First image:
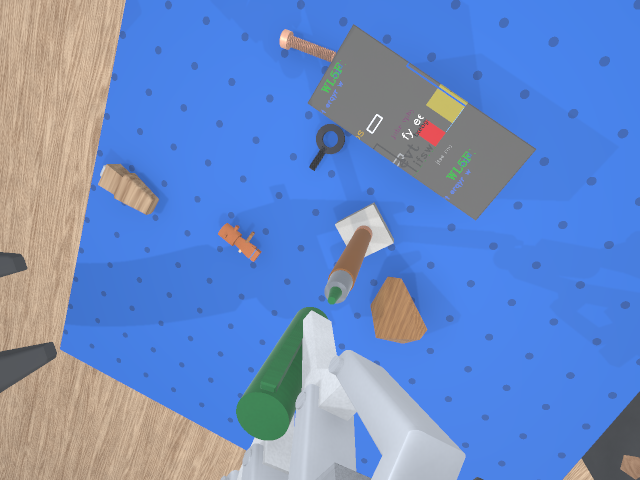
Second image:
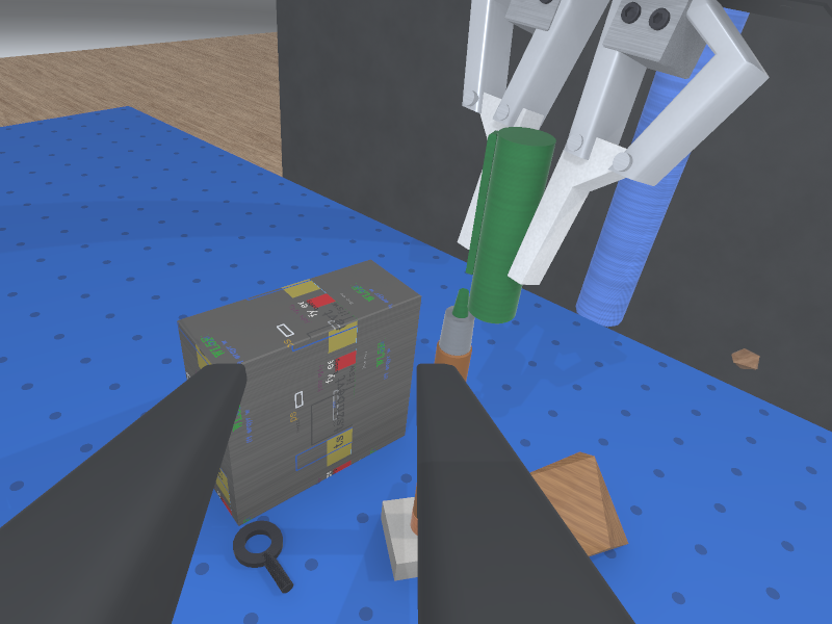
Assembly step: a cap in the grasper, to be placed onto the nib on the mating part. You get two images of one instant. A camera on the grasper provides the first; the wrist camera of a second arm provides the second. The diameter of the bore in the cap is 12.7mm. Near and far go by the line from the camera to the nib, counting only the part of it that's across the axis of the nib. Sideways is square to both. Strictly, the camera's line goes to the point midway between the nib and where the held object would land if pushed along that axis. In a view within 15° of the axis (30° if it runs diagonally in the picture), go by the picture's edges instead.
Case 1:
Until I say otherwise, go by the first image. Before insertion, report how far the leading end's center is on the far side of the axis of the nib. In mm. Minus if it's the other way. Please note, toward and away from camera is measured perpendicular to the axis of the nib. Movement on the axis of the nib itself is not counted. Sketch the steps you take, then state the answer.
The first image: leading end at (311, 323), nib at (331, 300)
The second image: leading end at (491, 310), nib at (464, 290)
Let g be the gap along the axis, d the offset away from the first image's camera, and s the offset to the right in the first image
s ≈ -3.2 mm
In the first image it looks 12.6 mm out along the axis: 0.44 g + 0.9 d + 0.02 s = 12.6
In the second image it looks -4.8 mm out along the axis: 0.85 g - 0.28 d + 0.45 s = -4.8
Solving: g = 0.6 mm, d = 13.8 mm
Answer: 13.8

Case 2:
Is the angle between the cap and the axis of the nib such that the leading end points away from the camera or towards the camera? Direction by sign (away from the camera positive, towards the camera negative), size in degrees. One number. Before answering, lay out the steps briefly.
Leading end at (311, 323)
50 mm back along its center line: (272, 398)
If it were straight, that would be at (272, 398)
The difference has a component of 0.0 px towards the camera
At about 2.65 px/mm, that's 0.0 / 2.65 = 0.0 mm
Its back end leans asin(0.0 / 50) = 0° that way
Answer: 0
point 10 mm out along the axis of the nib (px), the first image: (326, 310)
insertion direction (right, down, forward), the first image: [0.21, -0.24, 0.95]
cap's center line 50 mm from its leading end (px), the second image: (521, 164)
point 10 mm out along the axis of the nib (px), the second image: (468, 265)
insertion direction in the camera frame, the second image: [-0.09, 0.82, 0.57]
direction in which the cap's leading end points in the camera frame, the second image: [-0.09, 0.82, 0.57]
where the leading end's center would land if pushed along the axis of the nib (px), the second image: (491, 311)
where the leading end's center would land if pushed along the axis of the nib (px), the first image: (312, 322)

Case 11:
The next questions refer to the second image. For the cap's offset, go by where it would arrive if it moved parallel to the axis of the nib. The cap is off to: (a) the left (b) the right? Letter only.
b
